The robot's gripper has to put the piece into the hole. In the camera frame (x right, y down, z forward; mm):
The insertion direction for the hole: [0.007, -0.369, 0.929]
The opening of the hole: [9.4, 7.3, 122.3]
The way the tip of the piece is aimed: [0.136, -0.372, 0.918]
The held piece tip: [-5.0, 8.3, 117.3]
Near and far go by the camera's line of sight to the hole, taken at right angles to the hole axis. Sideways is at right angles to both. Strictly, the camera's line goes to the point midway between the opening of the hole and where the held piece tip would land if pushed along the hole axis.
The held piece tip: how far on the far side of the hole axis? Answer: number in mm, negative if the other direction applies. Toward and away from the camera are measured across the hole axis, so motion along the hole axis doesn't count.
-1
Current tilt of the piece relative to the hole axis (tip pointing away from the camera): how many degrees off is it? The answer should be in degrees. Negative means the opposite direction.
0
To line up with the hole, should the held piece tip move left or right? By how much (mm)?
14 mm right
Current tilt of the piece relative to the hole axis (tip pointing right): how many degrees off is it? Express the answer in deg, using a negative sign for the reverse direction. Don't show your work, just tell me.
7
